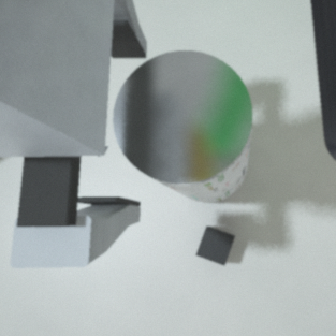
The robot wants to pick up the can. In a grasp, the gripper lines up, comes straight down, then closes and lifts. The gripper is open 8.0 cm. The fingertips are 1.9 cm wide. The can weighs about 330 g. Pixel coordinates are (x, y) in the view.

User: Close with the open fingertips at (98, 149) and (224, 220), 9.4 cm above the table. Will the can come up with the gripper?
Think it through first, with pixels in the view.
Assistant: Way in: clear.
The fingers overlap it by 2.8 cm from their tips.
They meet a corner or a slope.
That's too steep for friction to hold.
Answer: No
